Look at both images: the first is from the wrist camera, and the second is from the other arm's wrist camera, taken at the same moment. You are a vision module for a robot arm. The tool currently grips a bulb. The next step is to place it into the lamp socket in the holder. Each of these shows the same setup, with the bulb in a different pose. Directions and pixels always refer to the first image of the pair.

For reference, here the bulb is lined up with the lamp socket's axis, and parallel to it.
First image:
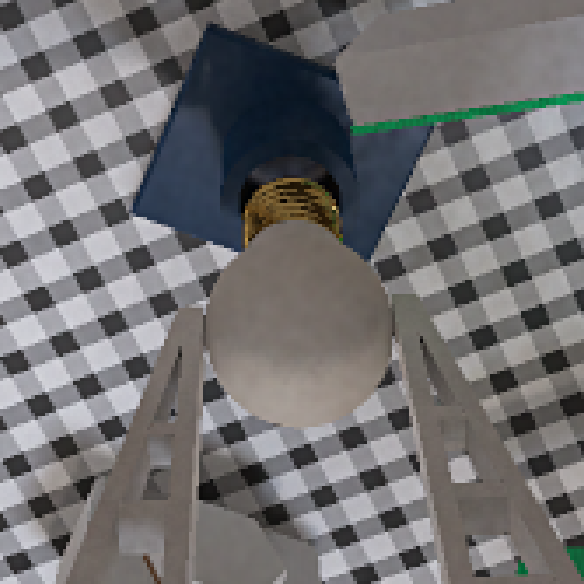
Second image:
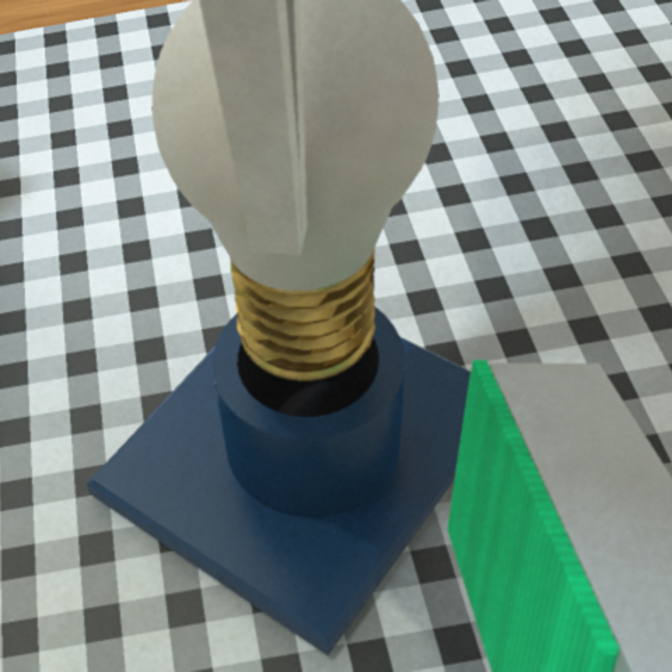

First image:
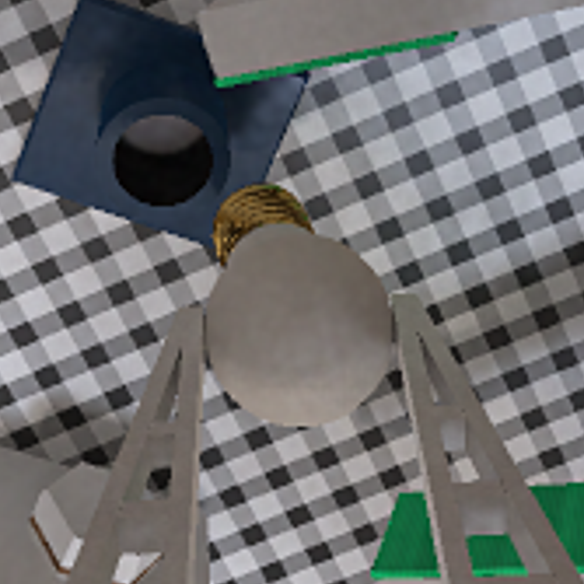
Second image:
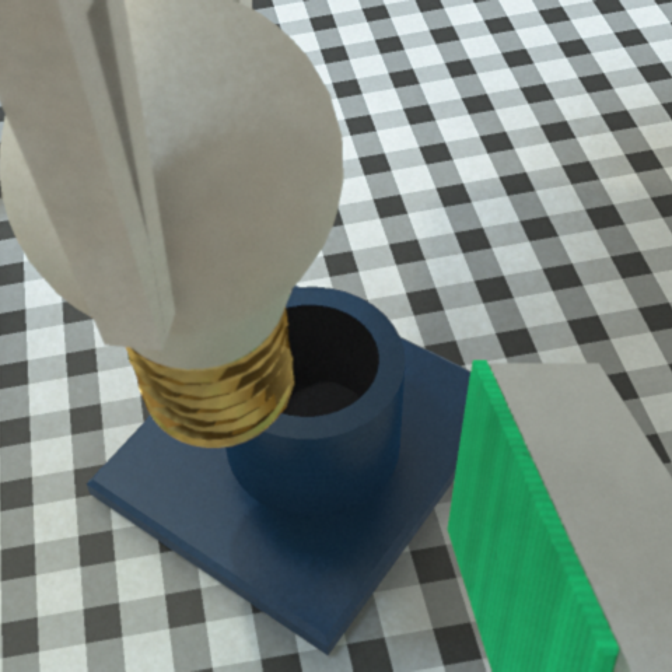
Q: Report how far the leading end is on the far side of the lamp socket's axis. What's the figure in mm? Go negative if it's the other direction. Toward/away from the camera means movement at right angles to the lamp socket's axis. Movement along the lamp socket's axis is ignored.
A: 6.8
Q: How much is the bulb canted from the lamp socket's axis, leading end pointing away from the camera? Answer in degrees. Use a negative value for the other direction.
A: 1
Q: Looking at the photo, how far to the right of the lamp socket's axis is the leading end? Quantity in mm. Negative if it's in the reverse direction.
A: 16.2
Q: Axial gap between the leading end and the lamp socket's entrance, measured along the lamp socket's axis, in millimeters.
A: 15.1 mm

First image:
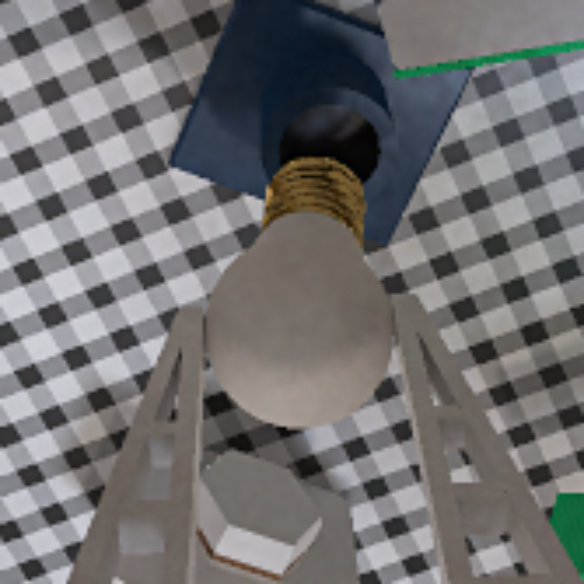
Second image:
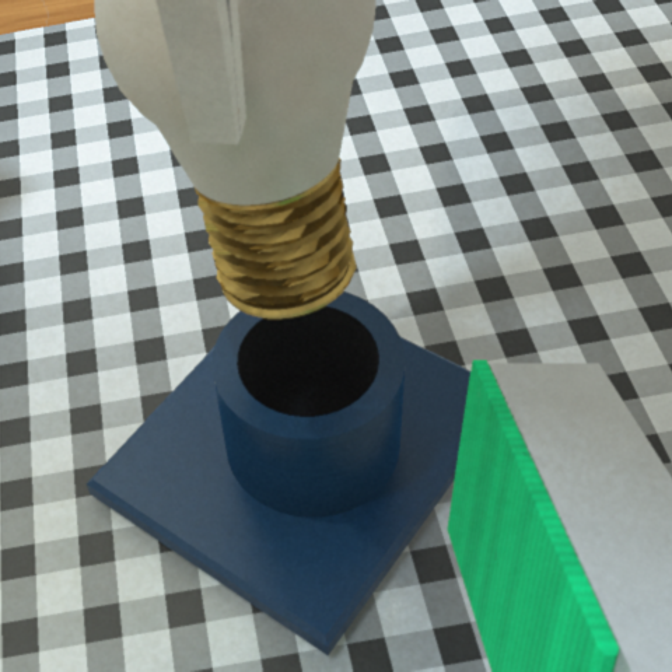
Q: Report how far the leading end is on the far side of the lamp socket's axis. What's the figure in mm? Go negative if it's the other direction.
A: 2.3
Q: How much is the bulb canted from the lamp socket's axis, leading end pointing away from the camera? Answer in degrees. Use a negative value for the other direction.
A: -7
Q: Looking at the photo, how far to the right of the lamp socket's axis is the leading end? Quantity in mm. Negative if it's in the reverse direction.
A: -3.2
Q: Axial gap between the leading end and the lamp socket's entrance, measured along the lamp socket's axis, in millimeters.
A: 12.1 mm

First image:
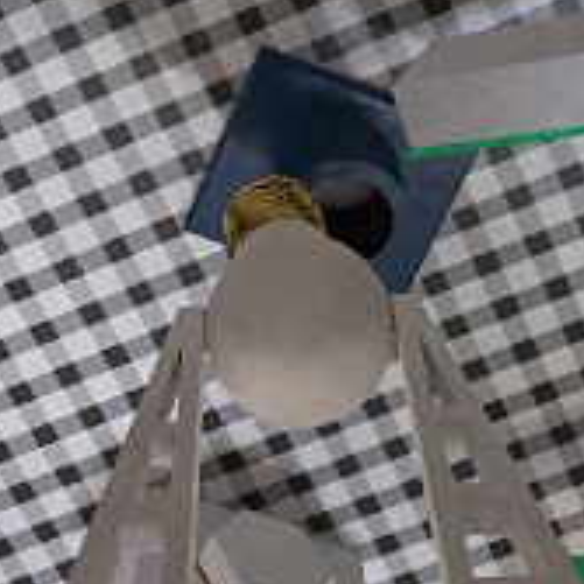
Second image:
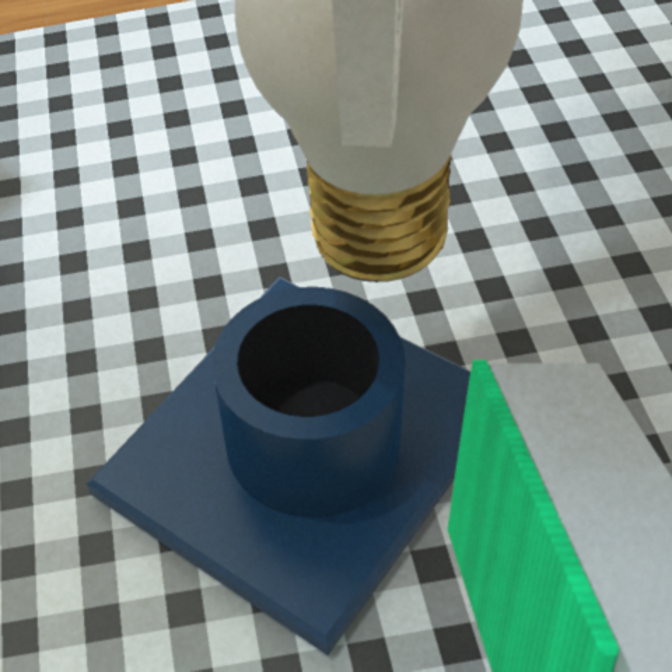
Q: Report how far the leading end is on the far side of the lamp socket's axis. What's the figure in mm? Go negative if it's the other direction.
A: -7.9
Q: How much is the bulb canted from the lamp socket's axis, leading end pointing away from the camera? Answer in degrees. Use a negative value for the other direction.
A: -1
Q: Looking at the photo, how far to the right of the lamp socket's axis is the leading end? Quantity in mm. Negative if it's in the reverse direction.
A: -12.5
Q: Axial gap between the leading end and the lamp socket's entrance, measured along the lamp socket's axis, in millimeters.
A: 11.0 mm

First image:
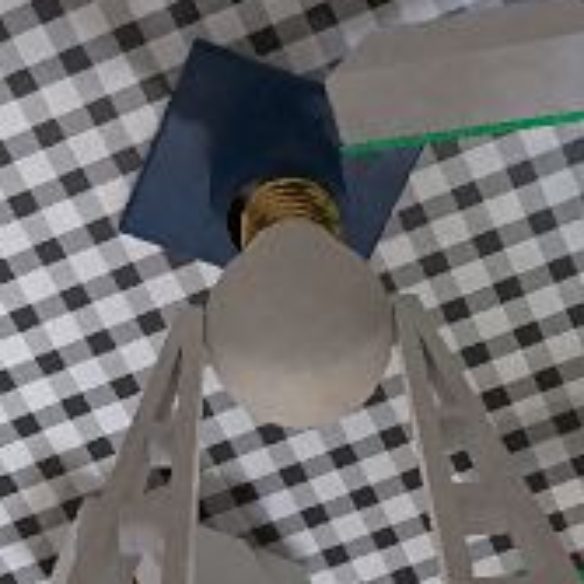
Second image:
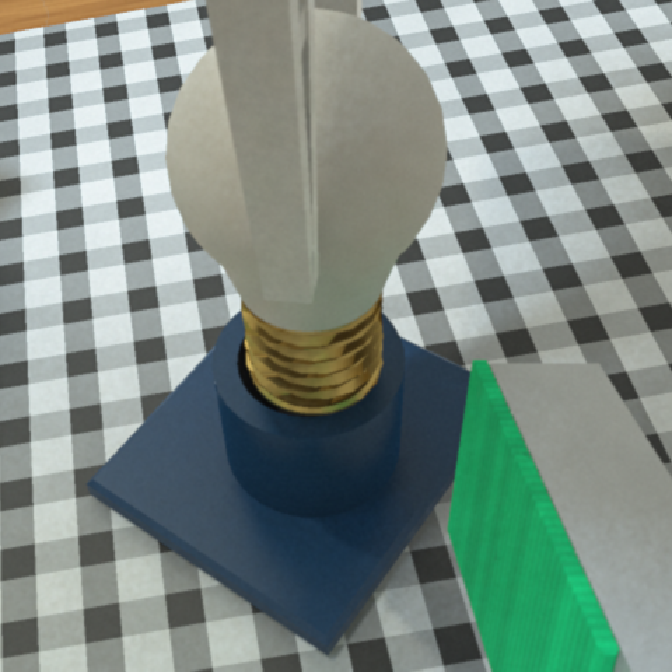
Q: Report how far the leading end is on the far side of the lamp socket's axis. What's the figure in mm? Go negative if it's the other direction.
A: -1.2
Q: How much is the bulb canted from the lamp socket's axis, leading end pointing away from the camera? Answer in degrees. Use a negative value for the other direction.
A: 0
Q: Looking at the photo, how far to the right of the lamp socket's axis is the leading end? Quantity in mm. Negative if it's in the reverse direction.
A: 1.8
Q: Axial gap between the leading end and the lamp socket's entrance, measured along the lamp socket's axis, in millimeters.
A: 1.3 mm

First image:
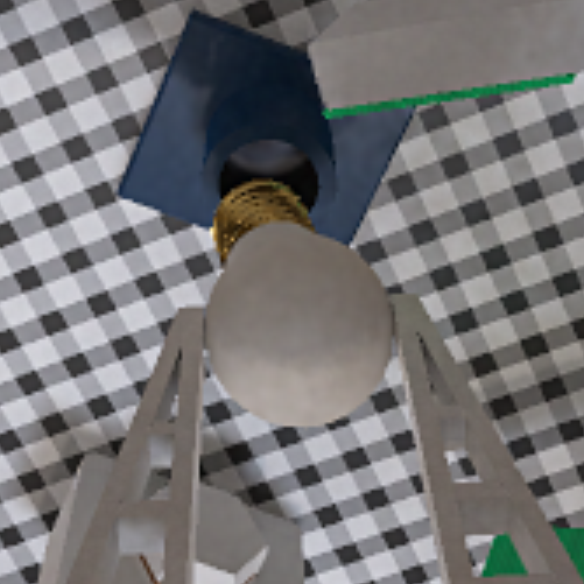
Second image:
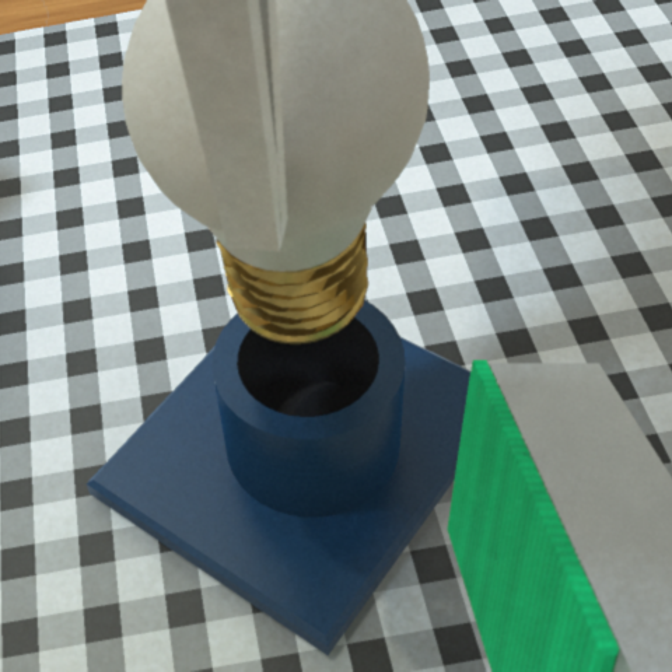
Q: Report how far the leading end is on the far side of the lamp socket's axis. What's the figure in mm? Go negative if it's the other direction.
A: 1.1
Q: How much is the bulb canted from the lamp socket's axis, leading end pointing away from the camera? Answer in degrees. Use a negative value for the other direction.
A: 1
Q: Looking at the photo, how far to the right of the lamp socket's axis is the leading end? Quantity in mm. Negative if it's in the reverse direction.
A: -1.6
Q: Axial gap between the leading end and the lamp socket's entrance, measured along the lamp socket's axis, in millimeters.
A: 12.1 mm
